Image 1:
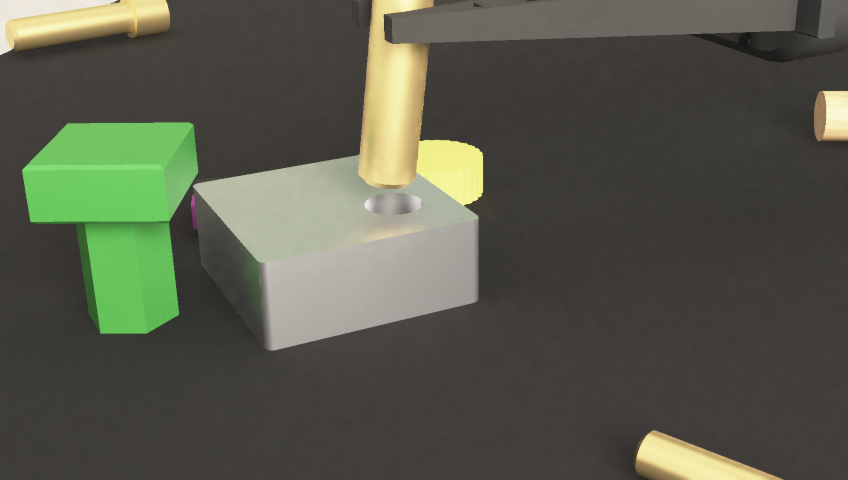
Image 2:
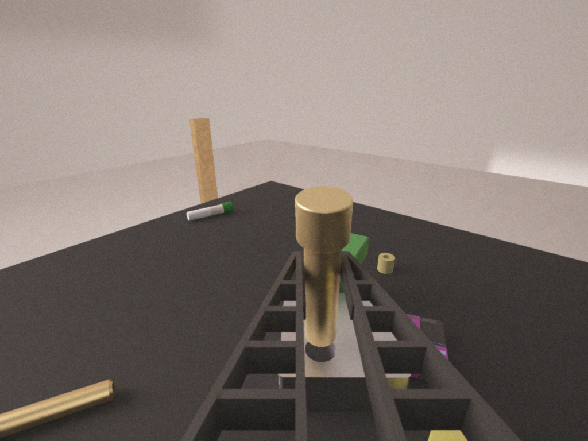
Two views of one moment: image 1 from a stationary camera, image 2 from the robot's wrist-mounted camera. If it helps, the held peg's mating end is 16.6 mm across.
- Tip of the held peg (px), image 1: (386, 181)
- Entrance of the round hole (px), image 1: (393, 203)
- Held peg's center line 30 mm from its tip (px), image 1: (395, 79)
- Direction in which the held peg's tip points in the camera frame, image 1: [-0.10, 0.92, 0.37]
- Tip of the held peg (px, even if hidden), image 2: (320, 335)
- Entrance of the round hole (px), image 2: (320, 349)
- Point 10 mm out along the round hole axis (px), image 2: (321, 335)
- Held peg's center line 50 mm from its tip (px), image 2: (322, 263)
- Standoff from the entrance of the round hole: 7.3 mm
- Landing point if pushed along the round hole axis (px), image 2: (319, 345)
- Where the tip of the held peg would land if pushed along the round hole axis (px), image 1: (387, 205)
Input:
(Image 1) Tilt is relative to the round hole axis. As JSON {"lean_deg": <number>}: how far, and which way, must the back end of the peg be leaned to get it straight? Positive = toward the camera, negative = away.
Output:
{"lean_deg": 2}
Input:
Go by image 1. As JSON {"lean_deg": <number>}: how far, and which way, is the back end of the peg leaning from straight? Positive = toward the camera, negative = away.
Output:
{"lean_deg": -2}
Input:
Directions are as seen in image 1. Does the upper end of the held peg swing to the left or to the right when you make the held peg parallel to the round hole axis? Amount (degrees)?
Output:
Left, 7 deg
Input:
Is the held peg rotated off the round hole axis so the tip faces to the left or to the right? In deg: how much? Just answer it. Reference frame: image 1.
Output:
Left, 7 deg
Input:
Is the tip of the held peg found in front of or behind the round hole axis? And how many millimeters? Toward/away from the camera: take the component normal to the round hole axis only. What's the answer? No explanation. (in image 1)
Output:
In front, 1.0 mm
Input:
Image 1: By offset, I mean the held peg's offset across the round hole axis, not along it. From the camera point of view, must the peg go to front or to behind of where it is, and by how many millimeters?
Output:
To behind, 1.0 mm
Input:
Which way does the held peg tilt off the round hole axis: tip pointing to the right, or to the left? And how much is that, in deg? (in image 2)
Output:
Right, 1 deg
